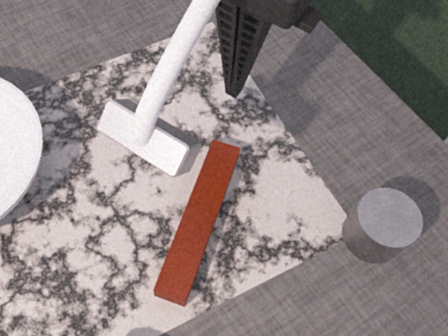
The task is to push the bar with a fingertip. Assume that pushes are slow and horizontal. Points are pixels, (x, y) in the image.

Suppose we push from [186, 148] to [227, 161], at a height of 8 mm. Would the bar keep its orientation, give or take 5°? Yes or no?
No
